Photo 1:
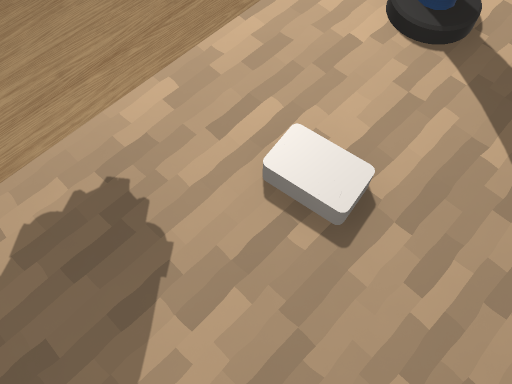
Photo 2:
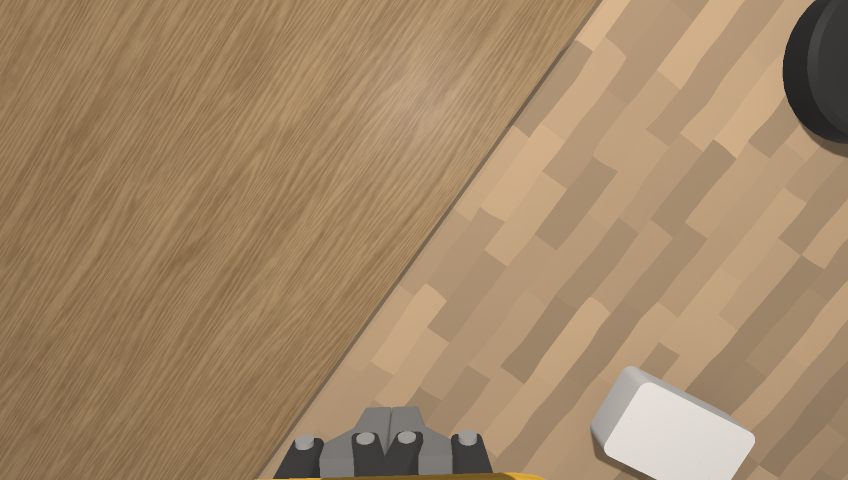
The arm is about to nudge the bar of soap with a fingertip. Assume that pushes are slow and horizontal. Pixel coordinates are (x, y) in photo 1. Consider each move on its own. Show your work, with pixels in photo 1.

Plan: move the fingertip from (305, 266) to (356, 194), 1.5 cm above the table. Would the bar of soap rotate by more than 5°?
Center of mass: (316, 173)
Looking along the push, its line passes 3.6 cm right of the center of mass.
Pushing on the right turns it counterclockwise.
Answer: Yes

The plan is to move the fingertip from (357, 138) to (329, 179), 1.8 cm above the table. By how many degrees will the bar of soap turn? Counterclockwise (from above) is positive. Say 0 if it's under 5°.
Center of mass: (316, 173)
Looking along the push, its line passes 1.2 cm left of the center of mass.
Pushing on the left turns it clockwise.
Answer: -34

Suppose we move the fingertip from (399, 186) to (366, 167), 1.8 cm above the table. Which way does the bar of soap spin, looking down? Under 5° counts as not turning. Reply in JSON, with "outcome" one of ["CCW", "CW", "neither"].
Center of mass: (316, 173)
Looking along the push, its line passes 2.4 cm right of the center of mass.
Pushing on the right turns it counterclockwise.
Answer: {"outcome": "CCW"}
